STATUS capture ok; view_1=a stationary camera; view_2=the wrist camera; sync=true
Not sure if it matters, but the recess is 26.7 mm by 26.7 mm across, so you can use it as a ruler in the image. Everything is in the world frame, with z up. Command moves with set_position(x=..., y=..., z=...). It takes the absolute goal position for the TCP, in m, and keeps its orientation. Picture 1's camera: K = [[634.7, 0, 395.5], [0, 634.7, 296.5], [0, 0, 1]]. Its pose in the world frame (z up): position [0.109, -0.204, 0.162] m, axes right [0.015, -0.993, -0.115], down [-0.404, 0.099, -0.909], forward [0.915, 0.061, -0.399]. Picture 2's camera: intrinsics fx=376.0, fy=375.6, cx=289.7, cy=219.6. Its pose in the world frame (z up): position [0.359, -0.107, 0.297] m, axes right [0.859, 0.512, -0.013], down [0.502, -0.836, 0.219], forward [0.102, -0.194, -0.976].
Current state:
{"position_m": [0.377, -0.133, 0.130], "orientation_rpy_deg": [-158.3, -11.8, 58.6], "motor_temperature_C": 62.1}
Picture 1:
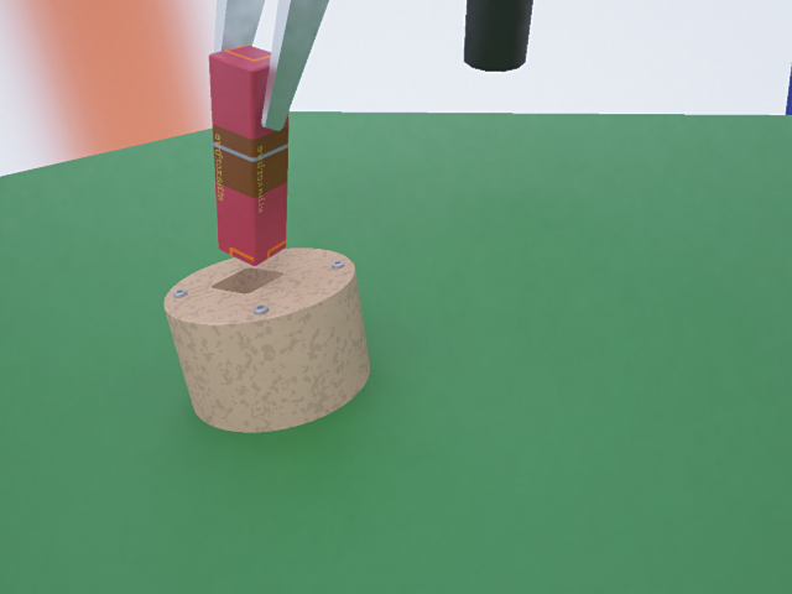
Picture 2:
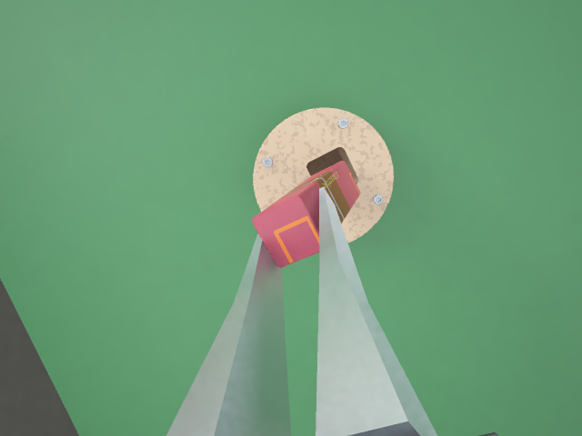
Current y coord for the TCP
-0.133
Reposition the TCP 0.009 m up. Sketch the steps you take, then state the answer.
Now at [0.377, -0.133, 0.130]
Move by [0.000, 0.000, 0.009]
x: 0.377 + 0.000 = 0.377
y: -0.133 + 0.000 = -0.133
z: 0.130 + 0.009 = 0.139
Answer: set_position(x=0.377, y=-0.133, z=0.139)
